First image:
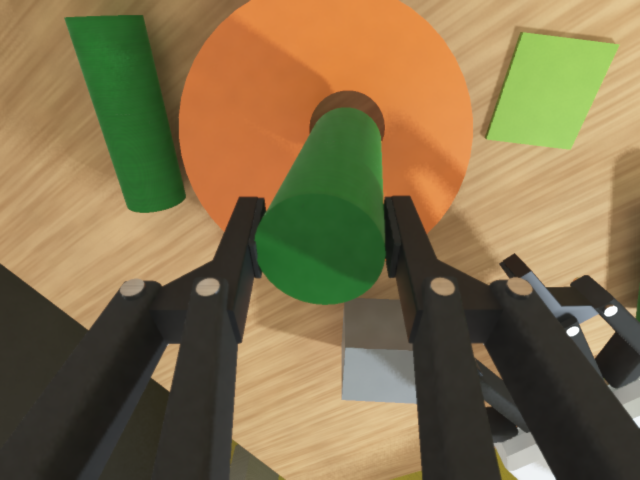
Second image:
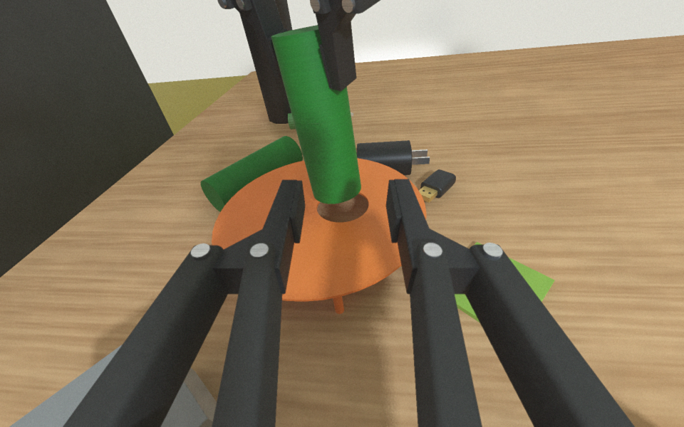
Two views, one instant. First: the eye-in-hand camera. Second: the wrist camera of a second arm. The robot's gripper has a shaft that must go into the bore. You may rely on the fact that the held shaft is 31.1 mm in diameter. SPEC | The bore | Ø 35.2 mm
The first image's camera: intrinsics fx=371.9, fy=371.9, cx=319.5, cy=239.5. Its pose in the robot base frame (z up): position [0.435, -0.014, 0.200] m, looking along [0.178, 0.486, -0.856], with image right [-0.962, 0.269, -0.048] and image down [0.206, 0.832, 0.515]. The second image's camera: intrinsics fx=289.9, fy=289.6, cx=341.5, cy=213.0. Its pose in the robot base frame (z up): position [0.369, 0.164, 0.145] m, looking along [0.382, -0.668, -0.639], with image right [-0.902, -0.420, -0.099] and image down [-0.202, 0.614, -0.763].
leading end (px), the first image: x=345, y=144
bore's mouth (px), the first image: x=346, y=130
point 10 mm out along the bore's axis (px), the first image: x=347, y=136
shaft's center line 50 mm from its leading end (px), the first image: x=334, y=190
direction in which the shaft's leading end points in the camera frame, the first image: [0.13, -0.51, 0.85]
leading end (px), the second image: x=337, y=189
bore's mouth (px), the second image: x=342, y=204
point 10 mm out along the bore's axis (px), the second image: x=341, y=192
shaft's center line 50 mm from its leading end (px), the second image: x=321, y=111
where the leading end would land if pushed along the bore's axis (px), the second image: x=339, y=206
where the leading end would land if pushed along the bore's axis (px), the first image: x=344, y=135
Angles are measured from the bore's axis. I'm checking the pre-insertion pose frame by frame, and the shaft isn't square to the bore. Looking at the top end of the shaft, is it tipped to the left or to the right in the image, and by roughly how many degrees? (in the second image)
To the left, about 3°
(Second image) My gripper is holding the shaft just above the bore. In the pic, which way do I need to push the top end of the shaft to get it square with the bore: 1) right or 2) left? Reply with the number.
1
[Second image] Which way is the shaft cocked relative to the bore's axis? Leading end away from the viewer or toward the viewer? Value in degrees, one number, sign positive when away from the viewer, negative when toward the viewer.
-3
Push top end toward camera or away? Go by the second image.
toward
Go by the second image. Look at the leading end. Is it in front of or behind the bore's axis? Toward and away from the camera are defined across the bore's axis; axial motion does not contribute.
in front
